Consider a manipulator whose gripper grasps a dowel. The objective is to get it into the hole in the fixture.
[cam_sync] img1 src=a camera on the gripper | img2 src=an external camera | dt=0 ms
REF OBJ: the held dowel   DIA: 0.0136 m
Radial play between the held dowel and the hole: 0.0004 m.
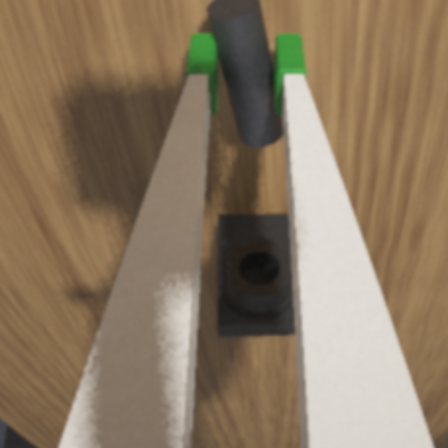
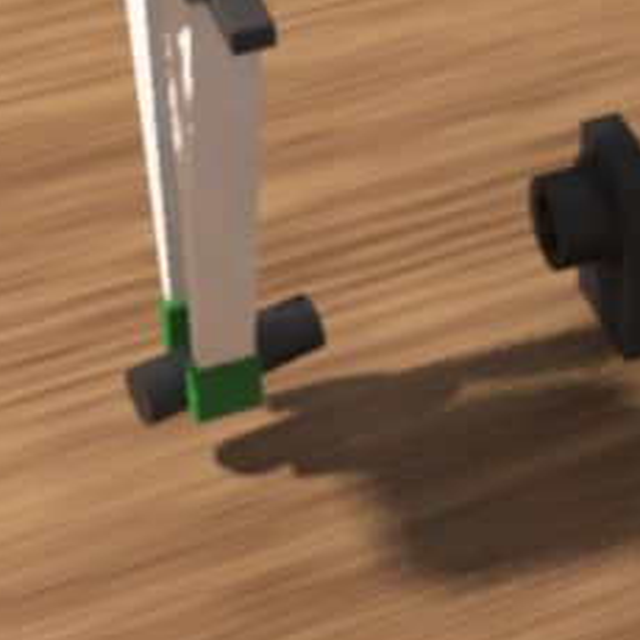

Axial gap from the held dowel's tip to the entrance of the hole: 57 mm
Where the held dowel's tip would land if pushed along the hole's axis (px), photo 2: [545, 259]
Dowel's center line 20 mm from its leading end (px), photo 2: [231, 356]
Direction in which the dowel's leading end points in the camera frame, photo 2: [0.81, -0.31, 0.50]
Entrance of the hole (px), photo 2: [546, 223]
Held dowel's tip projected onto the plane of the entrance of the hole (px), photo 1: [258, 243]
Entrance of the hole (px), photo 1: [259, 268]
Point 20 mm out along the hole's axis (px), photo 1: [260, 235]
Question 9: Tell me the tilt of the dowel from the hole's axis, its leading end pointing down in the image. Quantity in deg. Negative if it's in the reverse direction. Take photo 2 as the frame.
-9
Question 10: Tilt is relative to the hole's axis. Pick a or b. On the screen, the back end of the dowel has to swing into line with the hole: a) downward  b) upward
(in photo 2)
b
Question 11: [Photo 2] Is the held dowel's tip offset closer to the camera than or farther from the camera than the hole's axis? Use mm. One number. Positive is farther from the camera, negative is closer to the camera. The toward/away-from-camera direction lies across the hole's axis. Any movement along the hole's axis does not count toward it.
+7
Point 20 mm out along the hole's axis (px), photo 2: [465, 244]
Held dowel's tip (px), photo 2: [311, 320]
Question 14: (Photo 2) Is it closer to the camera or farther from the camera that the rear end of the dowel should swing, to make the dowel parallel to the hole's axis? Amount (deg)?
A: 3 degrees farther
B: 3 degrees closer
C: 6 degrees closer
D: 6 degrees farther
D
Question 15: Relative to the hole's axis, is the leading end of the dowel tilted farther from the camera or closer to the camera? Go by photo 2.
Farther
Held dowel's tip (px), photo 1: [261, 131]
